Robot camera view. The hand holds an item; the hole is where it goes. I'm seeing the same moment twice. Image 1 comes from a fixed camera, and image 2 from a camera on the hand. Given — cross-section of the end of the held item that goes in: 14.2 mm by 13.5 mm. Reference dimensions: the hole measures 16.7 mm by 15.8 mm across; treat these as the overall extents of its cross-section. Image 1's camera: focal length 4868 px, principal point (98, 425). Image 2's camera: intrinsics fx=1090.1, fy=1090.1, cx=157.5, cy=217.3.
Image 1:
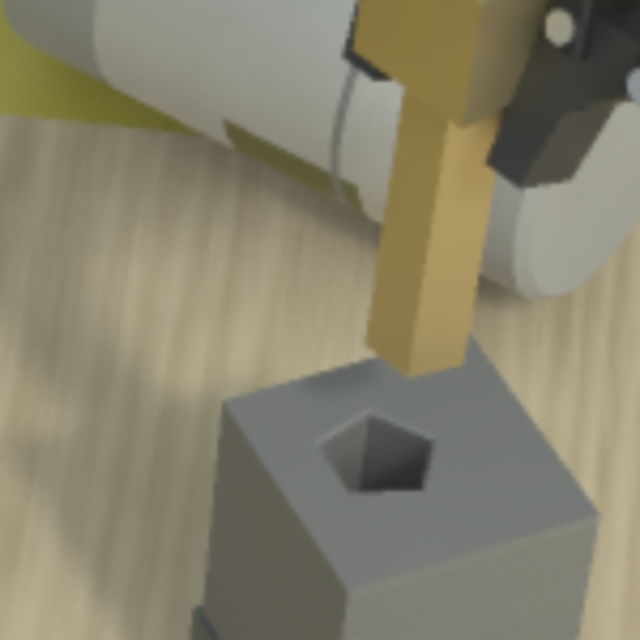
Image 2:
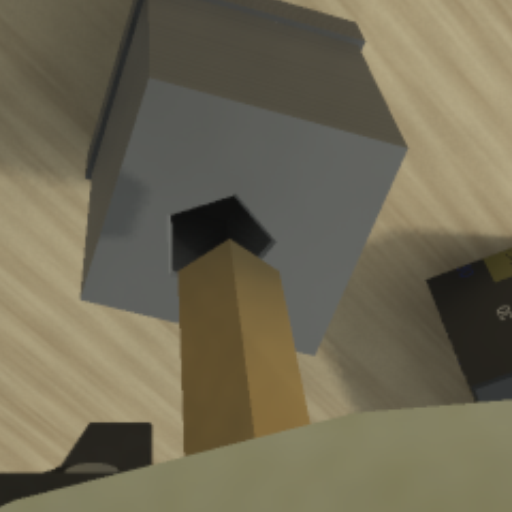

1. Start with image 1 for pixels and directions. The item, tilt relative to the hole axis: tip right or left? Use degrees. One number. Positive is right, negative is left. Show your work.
Tip at (415, 349)
50 mm back along its center line: (460, 72)
If it were straight, that would be at (451, 80)
The difference has a component of 7.9 px right
At about 7.47 px/mm, that's 7.9 / 7.47 = 1.1 mm
Its rear end leans asin(1.1 / 50) = 1° that way, so its tip points left
Answer: -1
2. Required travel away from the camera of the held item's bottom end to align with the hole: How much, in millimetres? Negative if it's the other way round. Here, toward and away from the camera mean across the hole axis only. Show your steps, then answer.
Image 1: tip at (415, 349), hole at (378, 453)
Image 2: tip at (227, 282), hole at (216, 244)
Let g be the gap along the axis, d the offset away from image 1's camera, and s the offset to the right in image 1
s ≈ 3.3 mm
In image 1 it looks 15.2 mm out along the axis: 0.71 g + 0.7 d = 15.2
In image 2 it looks 5.5 mm out along the axis: 0.51 g - 0.71 d - 0.48 s = 5.5
Solving: g = 18.3 mm, d = 3.2 mm
Answer: -3.2
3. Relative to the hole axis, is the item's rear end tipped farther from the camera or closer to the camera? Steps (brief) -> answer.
Tip at (415, 349)
50 mm back along its center line: (460, 72)
If it were straight, that would be at (451, 80)
The difference has a component of 9.3 px farther from the camera
At about 4.83 px/mm, that's 9.3 / 4.83 = 1.9 mm
Its rear end leans asin(1.9 / 50) = 2° that way, so its tip points closer to the camera
Answer: Farther
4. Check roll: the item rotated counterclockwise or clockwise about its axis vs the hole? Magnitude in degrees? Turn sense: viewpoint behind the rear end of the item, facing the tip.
17 degrees counterclockwise
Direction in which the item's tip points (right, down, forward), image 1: [-0.08, 0.73, 0.68]
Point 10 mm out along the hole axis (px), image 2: (220, 277)
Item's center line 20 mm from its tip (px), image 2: (237, 362)
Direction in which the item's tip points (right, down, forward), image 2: [0.00, -0.45, 0.89]
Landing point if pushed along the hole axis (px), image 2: (219, 218)
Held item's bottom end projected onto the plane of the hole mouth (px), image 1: (403, 441)
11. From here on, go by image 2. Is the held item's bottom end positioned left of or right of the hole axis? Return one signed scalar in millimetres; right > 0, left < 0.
1.0
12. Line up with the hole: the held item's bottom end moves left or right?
Left
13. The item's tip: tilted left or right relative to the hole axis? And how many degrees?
0 degrees
